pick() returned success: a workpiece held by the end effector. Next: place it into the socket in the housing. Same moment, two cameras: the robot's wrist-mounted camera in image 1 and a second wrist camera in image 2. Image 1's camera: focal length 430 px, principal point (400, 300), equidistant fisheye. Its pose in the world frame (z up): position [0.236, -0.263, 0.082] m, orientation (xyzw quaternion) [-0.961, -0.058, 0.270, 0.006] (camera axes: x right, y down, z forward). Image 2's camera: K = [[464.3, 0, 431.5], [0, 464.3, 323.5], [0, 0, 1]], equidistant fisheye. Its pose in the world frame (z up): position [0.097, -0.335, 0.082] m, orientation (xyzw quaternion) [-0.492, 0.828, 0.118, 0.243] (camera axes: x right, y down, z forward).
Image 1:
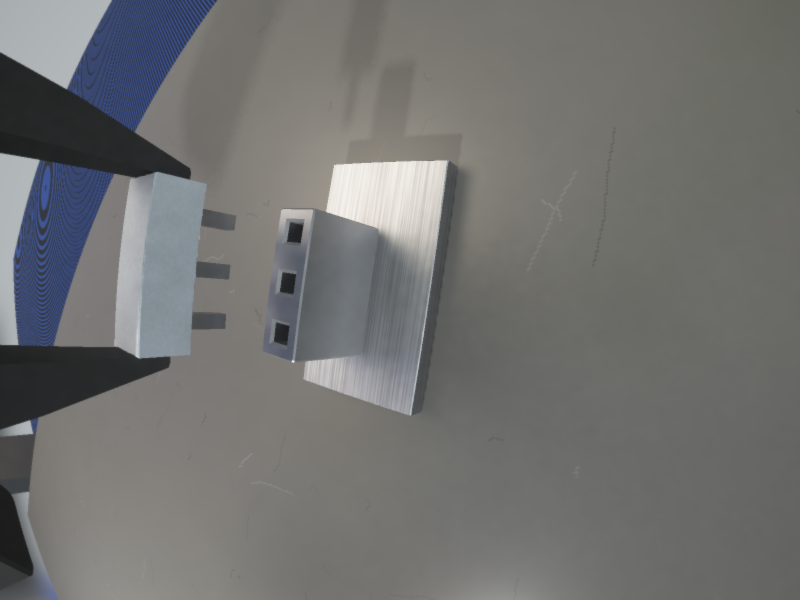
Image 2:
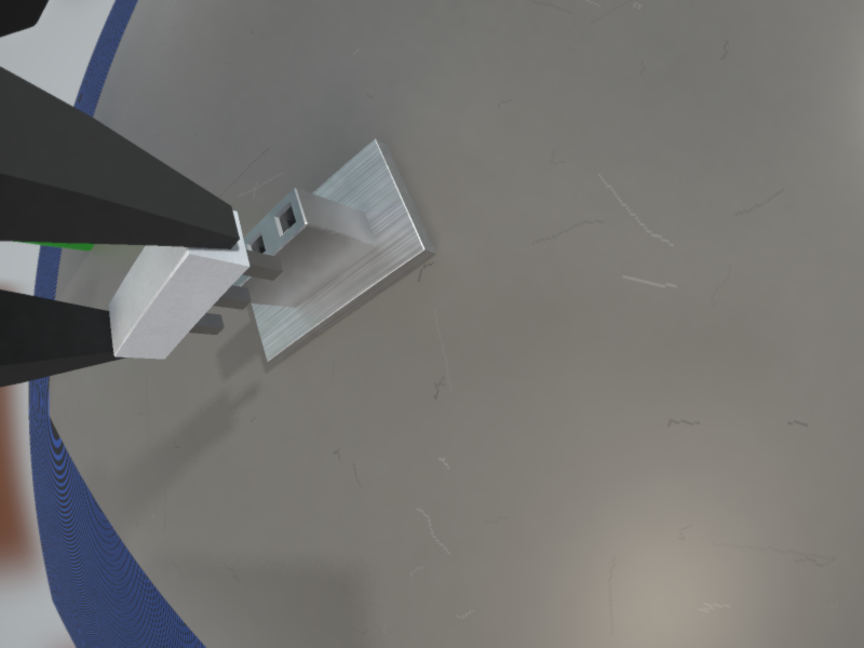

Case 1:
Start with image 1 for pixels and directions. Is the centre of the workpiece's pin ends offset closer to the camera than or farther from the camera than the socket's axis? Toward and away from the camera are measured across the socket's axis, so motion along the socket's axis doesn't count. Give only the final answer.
Farther
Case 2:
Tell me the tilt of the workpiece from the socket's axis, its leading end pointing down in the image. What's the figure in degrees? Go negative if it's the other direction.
-1
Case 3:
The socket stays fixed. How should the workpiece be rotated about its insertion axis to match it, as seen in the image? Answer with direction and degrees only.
clockwise 2 degrees
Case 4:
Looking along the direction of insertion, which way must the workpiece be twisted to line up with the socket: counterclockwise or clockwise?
clockwise
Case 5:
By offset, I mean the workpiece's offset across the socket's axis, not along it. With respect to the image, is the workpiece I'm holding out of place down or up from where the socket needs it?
up
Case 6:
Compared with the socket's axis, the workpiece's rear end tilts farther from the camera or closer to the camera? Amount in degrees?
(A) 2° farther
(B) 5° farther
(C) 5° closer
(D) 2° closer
D
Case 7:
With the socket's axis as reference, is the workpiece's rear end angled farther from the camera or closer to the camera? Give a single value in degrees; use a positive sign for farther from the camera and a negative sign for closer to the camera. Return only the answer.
-2
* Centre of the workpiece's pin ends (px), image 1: (225, 271)
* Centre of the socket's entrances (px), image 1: (285, 283)
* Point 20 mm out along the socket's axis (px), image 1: (214, 275)
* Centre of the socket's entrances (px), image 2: (255, 247)
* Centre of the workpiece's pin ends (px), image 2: (245, 298)
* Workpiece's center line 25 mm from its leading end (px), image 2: (145, 283)
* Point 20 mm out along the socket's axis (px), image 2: (186, 233)
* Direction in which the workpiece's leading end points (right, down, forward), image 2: [0.52, 0.08, 0.85]
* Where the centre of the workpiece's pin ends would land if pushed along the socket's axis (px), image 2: (268, 301)
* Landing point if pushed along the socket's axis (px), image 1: (246, 274)
